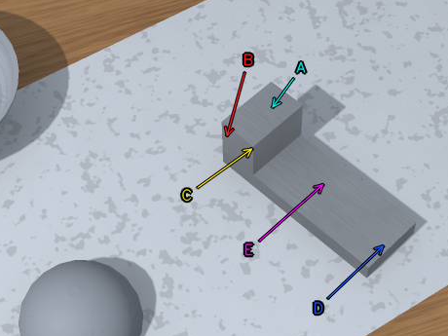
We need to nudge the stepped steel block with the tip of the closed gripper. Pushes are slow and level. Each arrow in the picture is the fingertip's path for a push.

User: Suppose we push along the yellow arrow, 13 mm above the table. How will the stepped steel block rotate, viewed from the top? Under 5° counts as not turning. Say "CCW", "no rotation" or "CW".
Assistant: CW
